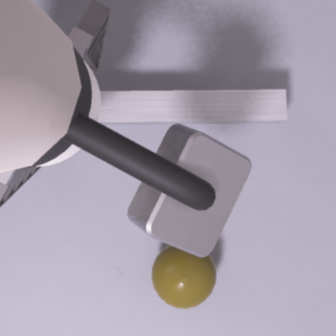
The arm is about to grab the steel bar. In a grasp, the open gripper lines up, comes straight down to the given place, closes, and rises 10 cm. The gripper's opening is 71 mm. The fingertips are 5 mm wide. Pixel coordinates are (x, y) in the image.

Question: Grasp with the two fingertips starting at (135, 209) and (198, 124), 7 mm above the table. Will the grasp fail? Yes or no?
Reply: Yes
